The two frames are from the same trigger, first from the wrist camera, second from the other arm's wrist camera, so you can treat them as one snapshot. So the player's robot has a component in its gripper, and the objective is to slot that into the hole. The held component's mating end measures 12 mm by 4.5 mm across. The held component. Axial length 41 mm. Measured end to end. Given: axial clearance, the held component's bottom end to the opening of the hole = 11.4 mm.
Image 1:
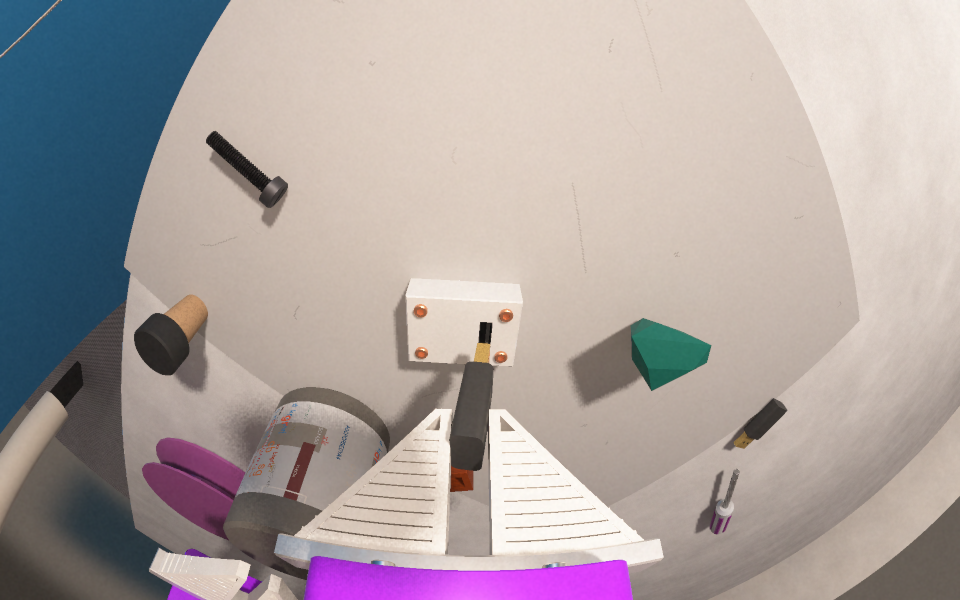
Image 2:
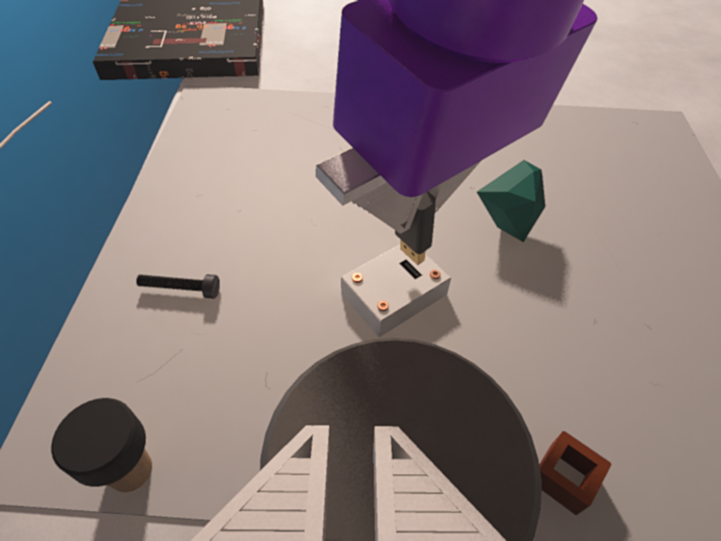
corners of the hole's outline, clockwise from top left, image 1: (479, 321), (492, 322), (490, 348), (477, 348)

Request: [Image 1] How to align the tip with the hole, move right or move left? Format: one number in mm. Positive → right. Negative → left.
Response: 0.9

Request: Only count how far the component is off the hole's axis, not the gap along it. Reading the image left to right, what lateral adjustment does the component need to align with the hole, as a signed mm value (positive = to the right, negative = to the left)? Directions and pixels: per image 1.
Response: +0.9 mm
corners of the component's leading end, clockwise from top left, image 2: (399, 249), (407, 244), (425, 260), (417, 266)
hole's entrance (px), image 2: (410, 269)

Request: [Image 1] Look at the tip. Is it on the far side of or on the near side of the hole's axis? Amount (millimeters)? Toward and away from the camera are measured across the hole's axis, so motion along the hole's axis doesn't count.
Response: 0.5 mm to the far side

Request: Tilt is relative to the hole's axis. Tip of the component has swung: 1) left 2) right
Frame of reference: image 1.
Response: 2

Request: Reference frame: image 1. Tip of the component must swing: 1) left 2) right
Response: 1
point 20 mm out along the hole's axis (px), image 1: (486, 371)
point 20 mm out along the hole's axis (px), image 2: (415, 240)

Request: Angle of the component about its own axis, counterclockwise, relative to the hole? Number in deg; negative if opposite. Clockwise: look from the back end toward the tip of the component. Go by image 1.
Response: 3
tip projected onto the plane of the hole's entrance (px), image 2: (410, 270)
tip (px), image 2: (412, 255)

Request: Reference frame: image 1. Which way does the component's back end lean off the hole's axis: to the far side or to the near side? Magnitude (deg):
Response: 1 deg to the far side

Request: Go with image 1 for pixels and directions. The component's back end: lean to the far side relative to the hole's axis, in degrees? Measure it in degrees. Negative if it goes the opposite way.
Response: 1
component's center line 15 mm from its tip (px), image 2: (413, 234)
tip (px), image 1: (483, 356)
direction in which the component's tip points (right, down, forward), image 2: [0.06, 0.54, 0.84]
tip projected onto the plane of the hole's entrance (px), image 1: (482, 336)
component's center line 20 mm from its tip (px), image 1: (476, 397)
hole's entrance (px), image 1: (485, 335)

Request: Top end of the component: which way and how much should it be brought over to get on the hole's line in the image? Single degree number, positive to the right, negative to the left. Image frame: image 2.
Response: 4°

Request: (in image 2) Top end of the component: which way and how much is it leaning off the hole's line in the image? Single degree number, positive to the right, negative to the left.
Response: -4°
